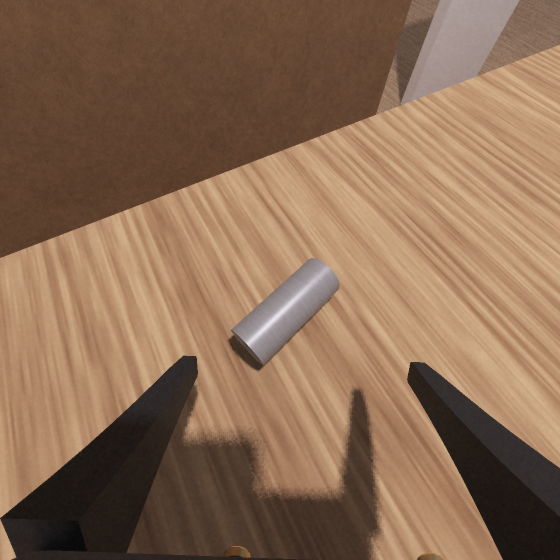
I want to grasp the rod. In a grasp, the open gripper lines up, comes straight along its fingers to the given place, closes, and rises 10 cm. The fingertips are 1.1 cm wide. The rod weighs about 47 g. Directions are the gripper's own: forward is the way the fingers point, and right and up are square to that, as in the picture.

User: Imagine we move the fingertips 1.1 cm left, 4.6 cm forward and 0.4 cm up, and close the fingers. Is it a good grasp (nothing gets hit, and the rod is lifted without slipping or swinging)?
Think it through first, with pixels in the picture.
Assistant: Open fingertips: (202, 314) and (360, 318)
Their height above the table: 2.7 cm
Way in: clear.
The fingers overlap it by 1.0 cm from their tips.
They meet a corner or a slope.
That's too steep for friction to hold.
Answer: No.

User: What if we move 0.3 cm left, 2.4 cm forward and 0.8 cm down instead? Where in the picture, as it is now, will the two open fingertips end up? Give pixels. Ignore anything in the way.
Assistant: (205, 352) and (381, 357)

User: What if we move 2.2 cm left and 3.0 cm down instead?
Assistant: (158, 414) and (354, 420)

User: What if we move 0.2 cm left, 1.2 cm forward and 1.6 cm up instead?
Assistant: (199, 321) and (400, 326)

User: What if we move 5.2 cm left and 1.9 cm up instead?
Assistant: (79, 326) and (298, 332)

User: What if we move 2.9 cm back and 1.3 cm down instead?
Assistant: (176, 441) and (436, 449)

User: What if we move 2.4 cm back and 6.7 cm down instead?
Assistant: (191, 521) and (407, 528)

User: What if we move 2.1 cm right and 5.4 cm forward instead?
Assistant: (254, 316) and (405, 320)

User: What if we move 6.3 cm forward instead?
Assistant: (225, 309) and (368, 313)
